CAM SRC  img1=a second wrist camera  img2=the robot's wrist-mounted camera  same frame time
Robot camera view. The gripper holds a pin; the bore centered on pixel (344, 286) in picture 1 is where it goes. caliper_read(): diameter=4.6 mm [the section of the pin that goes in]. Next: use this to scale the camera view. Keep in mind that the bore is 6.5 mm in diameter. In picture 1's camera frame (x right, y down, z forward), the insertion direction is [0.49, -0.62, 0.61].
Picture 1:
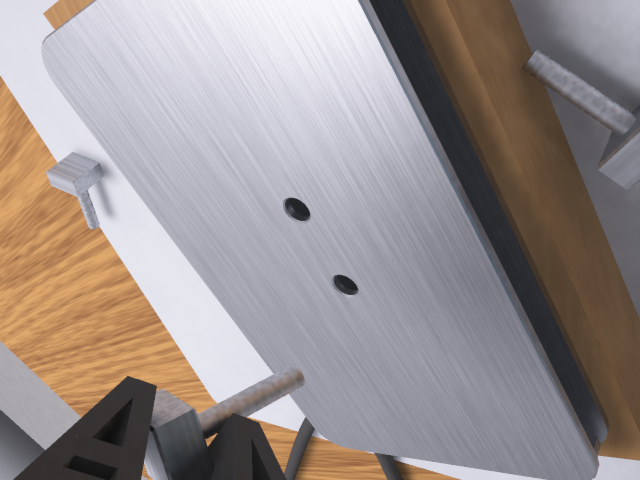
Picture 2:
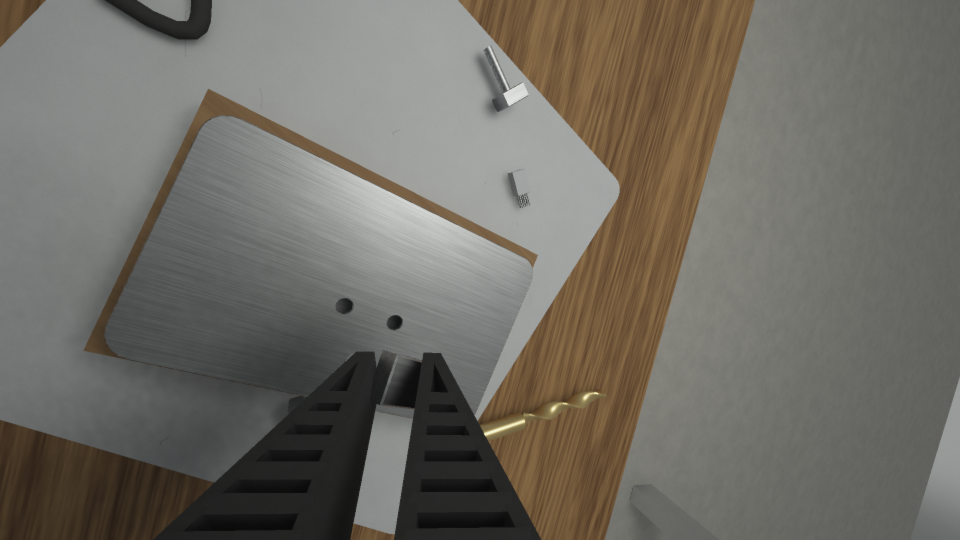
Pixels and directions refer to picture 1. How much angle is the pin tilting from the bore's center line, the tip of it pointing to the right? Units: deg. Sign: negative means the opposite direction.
24.9

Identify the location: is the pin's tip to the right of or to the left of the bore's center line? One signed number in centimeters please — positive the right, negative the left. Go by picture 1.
0.24

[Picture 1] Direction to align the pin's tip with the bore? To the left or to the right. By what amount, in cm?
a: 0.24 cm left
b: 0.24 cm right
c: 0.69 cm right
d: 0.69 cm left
a

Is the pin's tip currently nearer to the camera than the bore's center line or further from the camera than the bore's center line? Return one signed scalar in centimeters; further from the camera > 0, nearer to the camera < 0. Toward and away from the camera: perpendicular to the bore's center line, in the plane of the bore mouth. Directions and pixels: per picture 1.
-1.08

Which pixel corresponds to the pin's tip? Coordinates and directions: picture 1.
(297, 375)

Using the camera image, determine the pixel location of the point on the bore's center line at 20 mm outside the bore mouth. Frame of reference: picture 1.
(302, 347)

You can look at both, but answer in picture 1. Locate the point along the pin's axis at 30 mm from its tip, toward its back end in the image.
(153, 452)

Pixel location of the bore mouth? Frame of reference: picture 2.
(344, 306)

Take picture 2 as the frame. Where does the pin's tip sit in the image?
(352, 360)

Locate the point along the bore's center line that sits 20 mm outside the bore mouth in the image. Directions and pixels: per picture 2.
(348, 320)

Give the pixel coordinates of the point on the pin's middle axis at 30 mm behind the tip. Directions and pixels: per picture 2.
(406, 382)

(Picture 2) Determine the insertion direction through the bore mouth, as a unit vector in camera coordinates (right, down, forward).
[-0.42, -0.14, 0.90]

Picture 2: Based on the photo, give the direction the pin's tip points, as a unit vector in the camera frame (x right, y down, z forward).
[-0.76, -0.04, 0.65]

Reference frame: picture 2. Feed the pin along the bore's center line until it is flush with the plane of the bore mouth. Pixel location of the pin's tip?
(344, 332)

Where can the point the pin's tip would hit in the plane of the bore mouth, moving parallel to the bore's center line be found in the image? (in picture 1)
(369, 268)

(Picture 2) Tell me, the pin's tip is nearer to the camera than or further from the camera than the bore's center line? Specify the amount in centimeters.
further, 1.07 cm

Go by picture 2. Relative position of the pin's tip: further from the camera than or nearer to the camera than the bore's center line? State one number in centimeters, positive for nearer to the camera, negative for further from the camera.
-1.07
